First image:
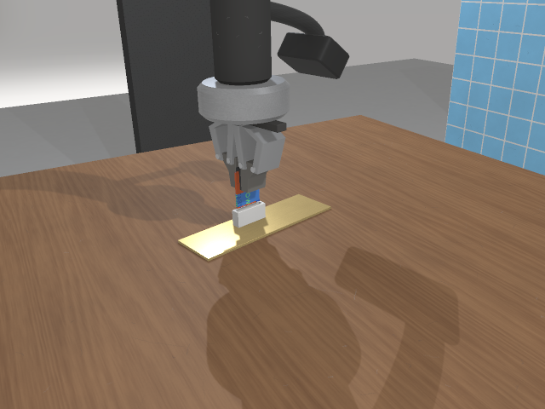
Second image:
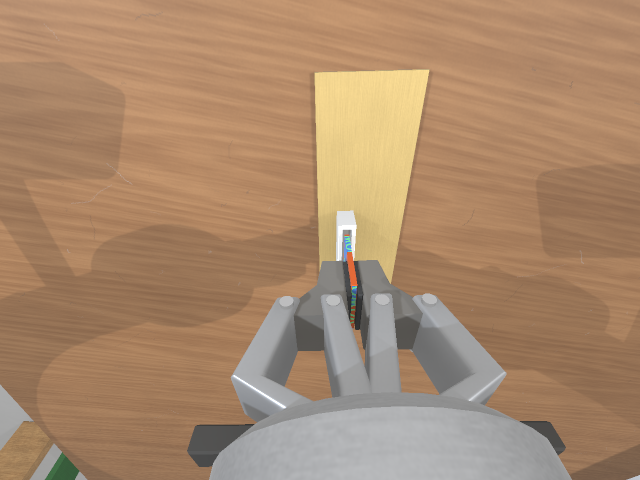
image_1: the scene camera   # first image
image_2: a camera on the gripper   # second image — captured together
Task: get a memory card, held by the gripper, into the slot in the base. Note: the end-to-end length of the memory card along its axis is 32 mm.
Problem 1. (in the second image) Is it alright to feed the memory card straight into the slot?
Yes. It's lined up and straight, so push it straight in.
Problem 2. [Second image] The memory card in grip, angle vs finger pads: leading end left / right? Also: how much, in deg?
Right, 0.1°
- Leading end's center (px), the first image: [248, 204]
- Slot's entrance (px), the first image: [248, 206]
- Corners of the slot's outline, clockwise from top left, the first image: [235, 210], [258, 201], [262, 202], [238, 211]
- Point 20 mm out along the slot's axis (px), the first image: [247, 184]
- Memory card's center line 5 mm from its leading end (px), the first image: [247, 199]
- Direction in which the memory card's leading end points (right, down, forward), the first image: [0.02, 0.92, 0.40]
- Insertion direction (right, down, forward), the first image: [0.02, 0.91, 0.40]
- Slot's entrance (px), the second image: [346, 252]
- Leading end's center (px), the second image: [345, 255]
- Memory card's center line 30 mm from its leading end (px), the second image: [352, 304]
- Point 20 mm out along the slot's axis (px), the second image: [350, 282]
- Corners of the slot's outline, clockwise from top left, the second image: [342, 229], [352, 229], [349, 273], [341, 273]
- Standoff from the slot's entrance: 2 mm
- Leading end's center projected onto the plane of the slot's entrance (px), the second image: [345, 253]
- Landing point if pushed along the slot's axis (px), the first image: [248, 206]
